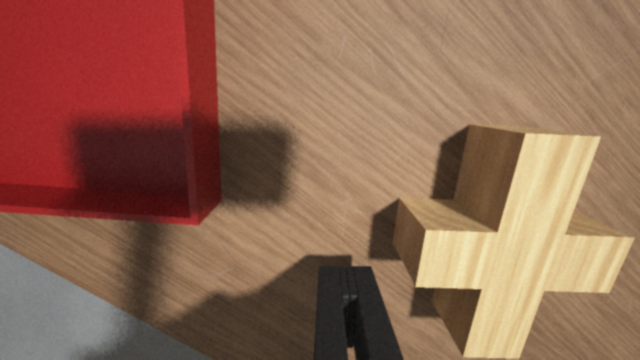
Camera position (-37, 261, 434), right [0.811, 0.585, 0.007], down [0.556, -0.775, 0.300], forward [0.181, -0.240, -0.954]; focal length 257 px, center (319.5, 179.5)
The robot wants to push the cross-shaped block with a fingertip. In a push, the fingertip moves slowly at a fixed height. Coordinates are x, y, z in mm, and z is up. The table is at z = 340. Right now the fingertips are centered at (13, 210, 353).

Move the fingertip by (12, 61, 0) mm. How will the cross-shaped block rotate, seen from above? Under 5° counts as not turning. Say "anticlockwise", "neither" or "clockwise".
clockwise

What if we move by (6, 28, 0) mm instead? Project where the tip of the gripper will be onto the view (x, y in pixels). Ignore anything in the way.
(404, 248)

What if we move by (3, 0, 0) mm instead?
(350, 295)
